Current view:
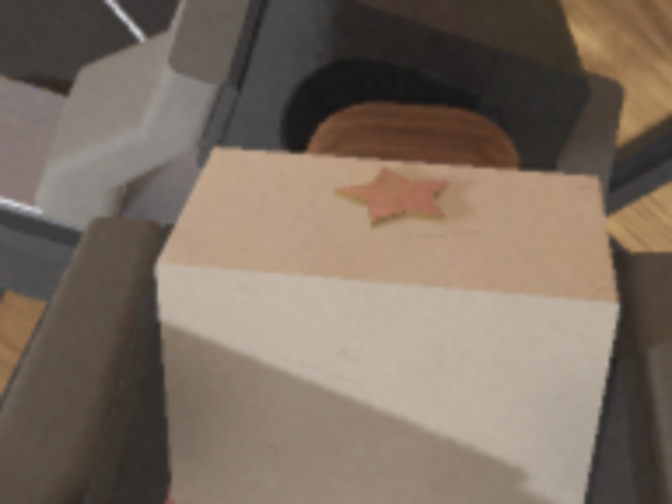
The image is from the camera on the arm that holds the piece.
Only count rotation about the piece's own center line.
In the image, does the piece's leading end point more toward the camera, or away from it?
Away
